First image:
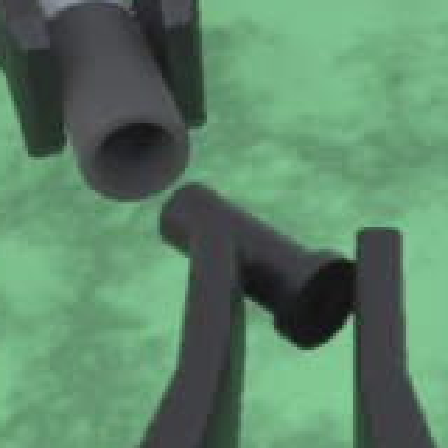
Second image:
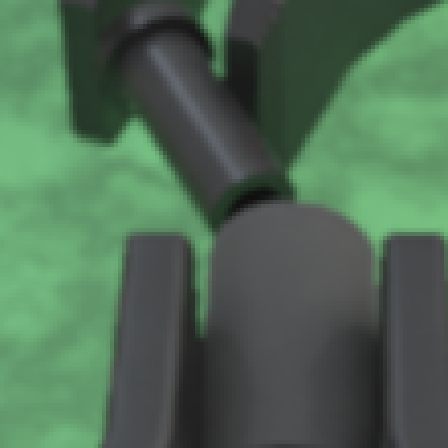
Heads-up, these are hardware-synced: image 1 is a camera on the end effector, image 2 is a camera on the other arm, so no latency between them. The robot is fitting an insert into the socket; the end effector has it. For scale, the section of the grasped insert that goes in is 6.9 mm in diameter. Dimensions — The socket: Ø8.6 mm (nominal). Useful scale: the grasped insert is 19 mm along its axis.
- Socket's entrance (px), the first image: (136, 158)
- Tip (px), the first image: (185, 213)
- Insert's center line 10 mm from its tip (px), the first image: (254, 258)
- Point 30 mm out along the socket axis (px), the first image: (216, 361)
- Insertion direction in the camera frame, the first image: [-0.33, -0.63, 0.70]
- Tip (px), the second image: (253, 210)
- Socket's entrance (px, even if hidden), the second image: (292, 260)
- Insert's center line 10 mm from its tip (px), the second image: (197, 126)
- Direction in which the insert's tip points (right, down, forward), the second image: [0.44, 0.66, -0.62]
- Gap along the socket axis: 8 mm
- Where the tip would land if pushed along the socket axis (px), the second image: (249, 283)
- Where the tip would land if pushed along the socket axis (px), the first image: (167, 169)
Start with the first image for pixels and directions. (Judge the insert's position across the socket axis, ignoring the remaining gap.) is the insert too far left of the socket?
no
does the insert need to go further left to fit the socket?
yes
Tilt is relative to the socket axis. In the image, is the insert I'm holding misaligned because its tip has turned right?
No
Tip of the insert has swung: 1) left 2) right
1
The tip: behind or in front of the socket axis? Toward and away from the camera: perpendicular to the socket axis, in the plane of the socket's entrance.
Behind
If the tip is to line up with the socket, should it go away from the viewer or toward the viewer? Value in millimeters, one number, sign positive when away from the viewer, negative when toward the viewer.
-3
